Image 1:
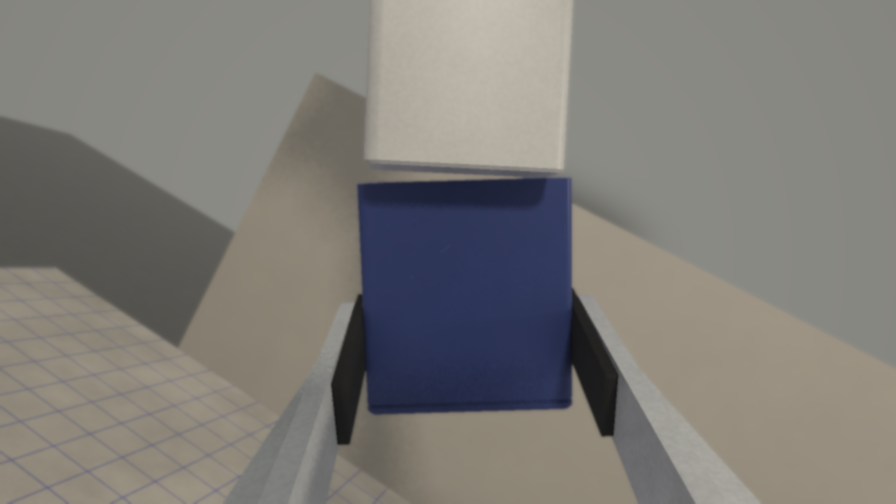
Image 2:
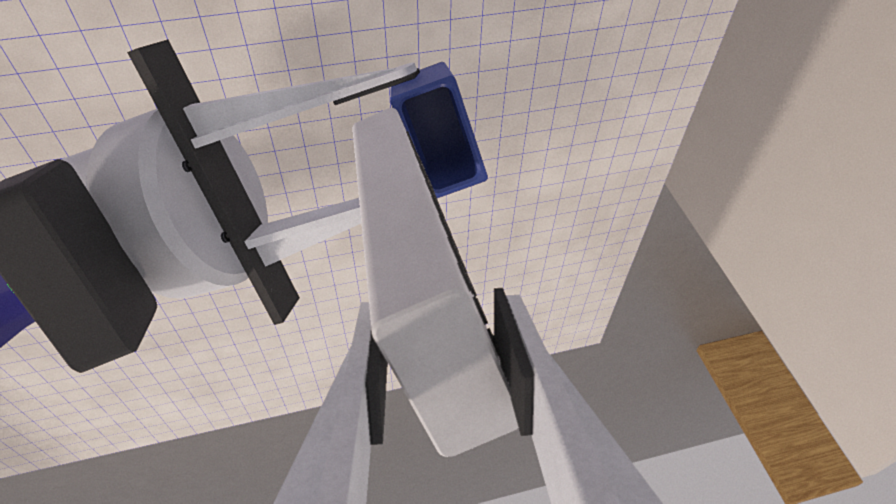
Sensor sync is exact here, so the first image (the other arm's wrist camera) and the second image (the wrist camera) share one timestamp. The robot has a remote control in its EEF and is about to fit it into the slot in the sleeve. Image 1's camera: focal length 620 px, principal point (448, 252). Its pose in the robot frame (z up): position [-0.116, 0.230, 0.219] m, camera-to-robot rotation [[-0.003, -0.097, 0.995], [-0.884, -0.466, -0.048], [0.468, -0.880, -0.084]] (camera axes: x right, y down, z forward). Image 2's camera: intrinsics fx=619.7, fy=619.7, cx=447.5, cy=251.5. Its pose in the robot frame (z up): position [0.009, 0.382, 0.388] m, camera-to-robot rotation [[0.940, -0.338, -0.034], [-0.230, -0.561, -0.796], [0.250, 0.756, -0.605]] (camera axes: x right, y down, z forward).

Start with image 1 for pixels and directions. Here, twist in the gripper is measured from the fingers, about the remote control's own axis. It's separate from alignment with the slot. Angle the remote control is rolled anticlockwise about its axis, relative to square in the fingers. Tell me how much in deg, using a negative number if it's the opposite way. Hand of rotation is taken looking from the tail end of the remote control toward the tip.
+20.6

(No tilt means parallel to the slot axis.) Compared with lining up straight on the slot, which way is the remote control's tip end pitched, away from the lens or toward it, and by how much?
Toward the lens, 3.7°

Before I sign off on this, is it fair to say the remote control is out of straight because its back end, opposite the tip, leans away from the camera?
Yes

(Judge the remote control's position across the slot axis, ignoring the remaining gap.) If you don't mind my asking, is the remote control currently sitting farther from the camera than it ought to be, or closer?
closer

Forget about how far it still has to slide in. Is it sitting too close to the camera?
Yes

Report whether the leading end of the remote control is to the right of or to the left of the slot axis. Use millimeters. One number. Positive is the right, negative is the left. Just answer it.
0

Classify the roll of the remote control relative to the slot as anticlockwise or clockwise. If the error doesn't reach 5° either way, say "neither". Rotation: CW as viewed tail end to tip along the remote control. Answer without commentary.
neither

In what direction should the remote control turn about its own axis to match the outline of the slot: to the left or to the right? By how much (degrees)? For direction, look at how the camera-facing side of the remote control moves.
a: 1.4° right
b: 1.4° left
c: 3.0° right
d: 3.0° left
d

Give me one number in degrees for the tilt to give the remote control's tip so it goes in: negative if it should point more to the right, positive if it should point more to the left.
-4.2°

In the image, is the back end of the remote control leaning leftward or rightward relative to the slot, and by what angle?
Rightward, 4.2°

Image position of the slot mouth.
(462, 180)

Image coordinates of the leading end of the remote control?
(461, 171)

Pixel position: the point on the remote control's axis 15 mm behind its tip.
(465, 84)

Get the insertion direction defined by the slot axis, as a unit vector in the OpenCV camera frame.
[0.03, 0.99, 0.12]

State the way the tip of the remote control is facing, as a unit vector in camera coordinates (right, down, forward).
[-0.05, 1.00, 0.06]

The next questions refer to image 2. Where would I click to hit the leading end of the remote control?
(391, 157)

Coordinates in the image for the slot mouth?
(440, 140)

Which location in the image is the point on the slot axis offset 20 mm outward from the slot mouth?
(444, 154)

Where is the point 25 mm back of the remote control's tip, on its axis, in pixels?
(398, 180)

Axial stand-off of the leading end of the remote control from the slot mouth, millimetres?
2 mm

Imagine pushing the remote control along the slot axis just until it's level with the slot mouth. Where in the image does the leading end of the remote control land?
(391, 156)

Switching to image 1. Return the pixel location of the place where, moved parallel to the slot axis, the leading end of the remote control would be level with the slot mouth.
(461, 181)

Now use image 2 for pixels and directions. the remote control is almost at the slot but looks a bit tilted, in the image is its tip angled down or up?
its tip is angled up.

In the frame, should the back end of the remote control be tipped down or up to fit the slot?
up
